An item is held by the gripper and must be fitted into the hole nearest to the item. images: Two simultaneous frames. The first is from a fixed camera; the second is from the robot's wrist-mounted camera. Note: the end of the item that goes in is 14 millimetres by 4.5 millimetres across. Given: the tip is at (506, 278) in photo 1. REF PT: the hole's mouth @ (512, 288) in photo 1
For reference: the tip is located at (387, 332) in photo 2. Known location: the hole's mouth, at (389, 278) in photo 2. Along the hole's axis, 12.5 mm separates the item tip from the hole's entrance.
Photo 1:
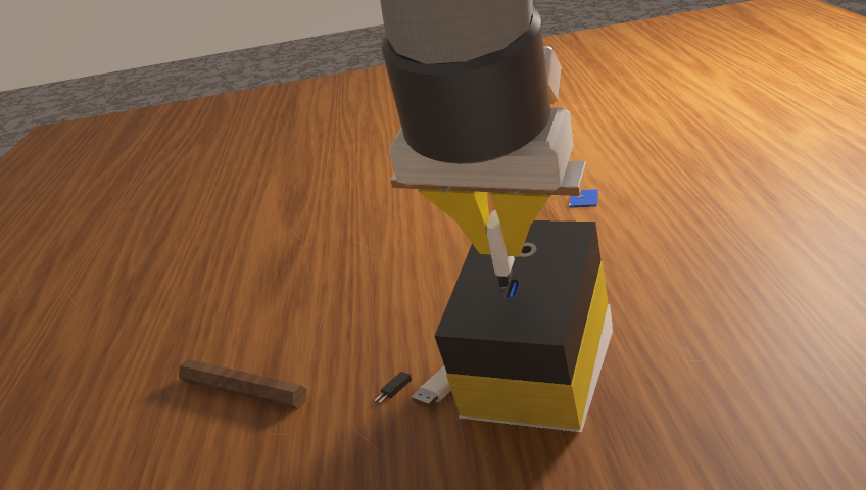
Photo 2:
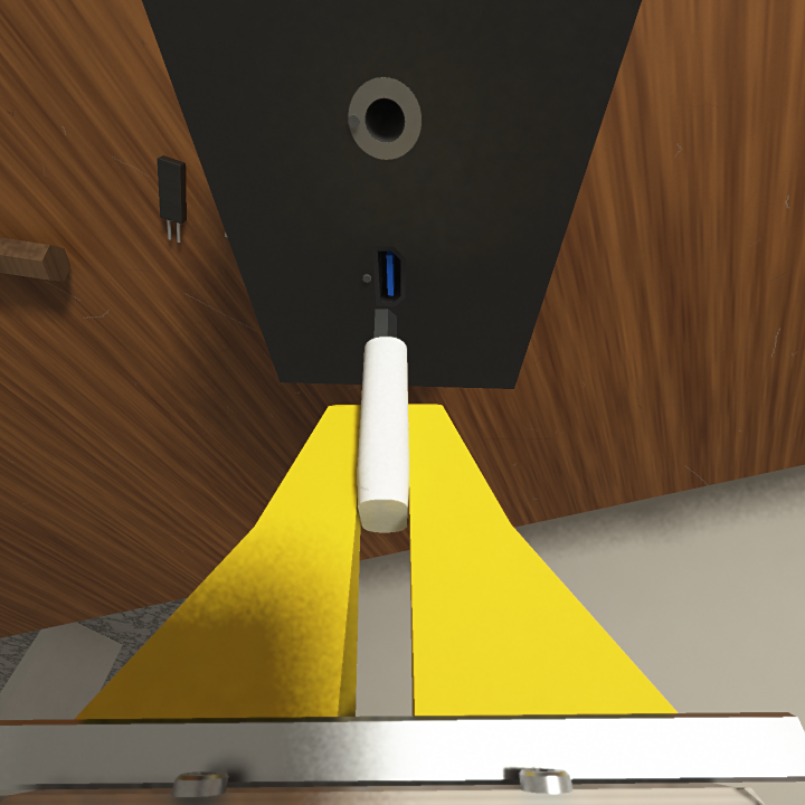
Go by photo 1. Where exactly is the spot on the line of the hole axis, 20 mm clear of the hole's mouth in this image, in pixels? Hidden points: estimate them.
(506, 262)
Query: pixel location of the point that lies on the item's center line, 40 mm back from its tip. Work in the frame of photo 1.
(496, 223)
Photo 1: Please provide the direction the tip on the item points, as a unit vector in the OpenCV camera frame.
[0.19, 0.74, 0.65]
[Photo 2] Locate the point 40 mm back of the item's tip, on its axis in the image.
(384, 500)
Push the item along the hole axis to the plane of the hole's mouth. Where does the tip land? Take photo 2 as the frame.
(390, 295)
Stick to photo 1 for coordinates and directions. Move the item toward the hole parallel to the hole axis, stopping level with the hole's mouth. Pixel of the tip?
(510, 294)
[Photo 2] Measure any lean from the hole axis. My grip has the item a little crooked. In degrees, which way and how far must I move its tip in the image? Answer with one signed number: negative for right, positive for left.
-2.7°
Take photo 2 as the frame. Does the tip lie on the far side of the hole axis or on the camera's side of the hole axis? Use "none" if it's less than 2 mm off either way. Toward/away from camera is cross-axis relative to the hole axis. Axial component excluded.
far side
